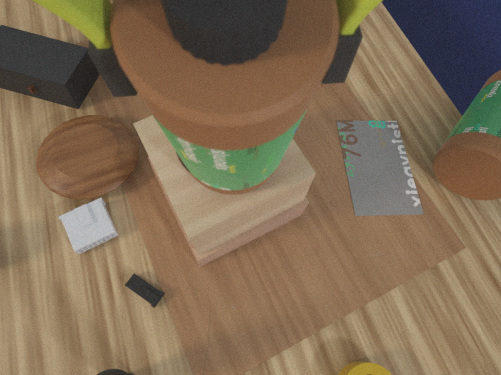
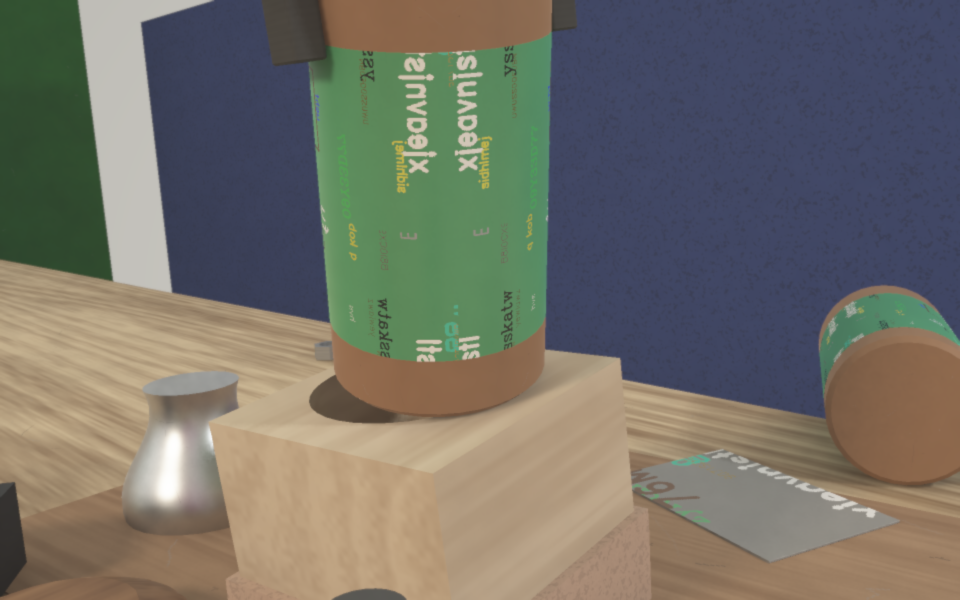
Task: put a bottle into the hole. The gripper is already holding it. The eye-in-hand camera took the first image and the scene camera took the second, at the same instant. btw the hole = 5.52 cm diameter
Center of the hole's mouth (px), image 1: (223, 138)
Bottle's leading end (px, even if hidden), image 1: (232, 146)
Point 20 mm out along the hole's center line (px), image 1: (221, 118)
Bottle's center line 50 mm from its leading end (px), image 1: (230, 108)
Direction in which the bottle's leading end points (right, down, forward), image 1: [-0.04, 0.17, 0.98]
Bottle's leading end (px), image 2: (439, 365)
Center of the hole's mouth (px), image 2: (413, 382)
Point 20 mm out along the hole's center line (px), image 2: (402, 310)
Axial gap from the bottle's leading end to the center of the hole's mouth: 5.4 mm
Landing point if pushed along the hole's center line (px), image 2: (442, 385)
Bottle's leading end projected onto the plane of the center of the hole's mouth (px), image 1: (232, 150)
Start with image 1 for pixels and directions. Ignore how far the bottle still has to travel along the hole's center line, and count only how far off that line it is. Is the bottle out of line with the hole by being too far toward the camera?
Yes
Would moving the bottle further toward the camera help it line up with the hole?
No
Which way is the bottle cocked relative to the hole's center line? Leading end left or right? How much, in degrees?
0°
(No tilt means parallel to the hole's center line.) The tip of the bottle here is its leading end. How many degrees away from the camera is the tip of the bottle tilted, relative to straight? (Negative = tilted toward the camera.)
12°
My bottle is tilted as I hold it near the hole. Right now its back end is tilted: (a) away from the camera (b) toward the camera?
b
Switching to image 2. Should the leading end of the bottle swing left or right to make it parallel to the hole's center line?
Right
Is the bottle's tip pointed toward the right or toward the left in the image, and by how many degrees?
Toward the left, 5°
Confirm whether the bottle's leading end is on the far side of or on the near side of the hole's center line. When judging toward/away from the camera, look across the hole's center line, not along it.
Near side
